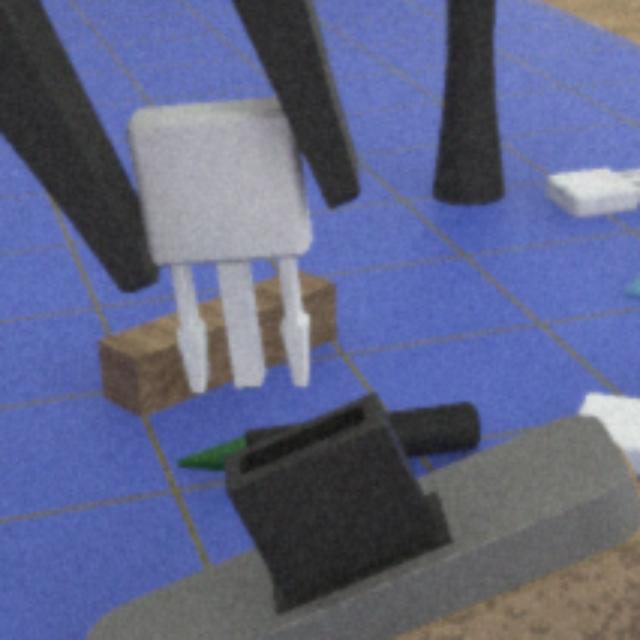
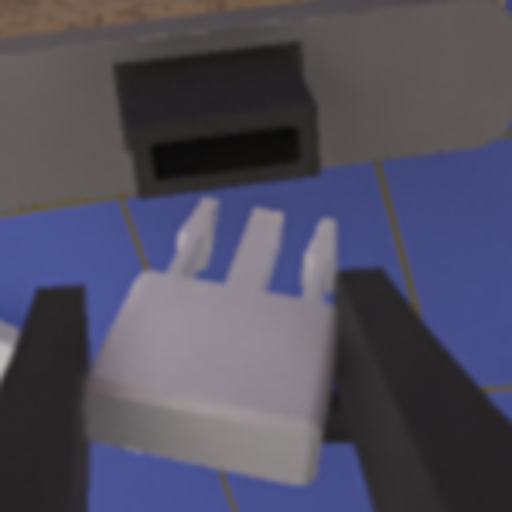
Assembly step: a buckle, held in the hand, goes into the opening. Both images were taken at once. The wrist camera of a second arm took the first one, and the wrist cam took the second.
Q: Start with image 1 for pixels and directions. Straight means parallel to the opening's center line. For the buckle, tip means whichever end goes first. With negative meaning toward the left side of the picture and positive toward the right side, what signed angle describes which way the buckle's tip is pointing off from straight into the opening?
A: -17°
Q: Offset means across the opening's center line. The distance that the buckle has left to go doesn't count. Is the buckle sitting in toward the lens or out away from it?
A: out
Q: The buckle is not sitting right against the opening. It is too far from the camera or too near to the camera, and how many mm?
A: Too far from the camera, by 8 mm.
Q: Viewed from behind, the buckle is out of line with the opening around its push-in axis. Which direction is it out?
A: Clockwise
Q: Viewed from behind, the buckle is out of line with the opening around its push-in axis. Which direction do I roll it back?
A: Counterclockwise
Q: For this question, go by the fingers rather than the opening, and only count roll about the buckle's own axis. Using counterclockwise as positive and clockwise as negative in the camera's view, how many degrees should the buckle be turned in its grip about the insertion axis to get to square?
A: +5°
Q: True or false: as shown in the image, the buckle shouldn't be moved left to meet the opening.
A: True
